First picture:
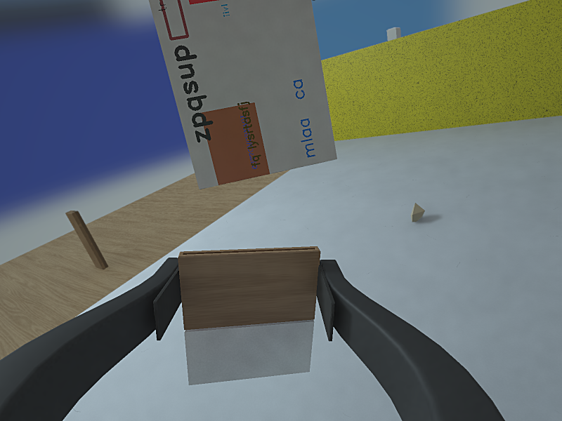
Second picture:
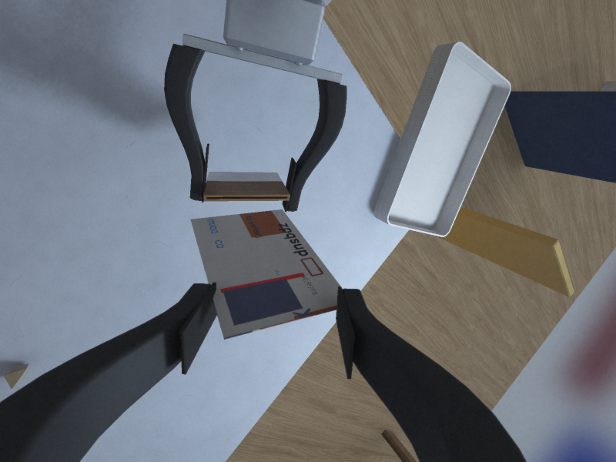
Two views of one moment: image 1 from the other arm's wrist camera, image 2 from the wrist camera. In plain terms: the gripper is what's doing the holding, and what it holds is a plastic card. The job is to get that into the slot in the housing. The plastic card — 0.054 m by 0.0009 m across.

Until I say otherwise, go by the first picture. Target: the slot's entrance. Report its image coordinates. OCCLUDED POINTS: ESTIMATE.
(251,250)
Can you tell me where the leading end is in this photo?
(269,174)
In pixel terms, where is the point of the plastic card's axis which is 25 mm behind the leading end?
(255,106)
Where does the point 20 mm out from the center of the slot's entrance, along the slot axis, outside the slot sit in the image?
(252,205)
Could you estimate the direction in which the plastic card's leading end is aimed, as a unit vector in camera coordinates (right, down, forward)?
[0.20, 0.96, 0.21]
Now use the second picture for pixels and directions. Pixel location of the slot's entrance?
(247,197)
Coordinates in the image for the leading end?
(239,214)
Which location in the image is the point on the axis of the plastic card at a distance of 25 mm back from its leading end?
(250,236)
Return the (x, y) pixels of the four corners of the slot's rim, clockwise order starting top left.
(207,197), (286,196), (285,198), (207,199)
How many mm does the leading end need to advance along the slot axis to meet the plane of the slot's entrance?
32.4 mm
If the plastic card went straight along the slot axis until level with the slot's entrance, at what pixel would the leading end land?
(237,198)
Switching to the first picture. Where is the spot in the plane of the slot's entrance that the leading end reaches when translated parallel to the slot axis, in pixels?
(267,250)
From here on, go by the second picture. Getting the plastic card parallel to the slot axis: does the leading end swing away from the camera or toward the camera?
away
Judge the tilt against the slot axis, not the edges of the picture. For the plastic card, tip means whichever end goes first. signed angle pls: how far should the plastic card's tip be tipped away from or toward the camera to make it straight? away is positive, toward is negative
+10.4°
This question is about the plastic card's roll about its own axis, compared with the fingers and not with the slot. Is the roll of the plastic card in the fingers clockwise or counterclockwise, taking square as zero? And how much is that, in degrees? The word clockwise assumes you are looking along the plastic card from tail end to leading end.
4.2° clockwise
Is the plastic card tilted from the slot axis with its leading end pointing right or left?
left
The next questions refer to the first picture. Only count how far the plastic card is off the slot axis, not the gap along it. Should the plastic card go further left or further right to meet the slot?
left
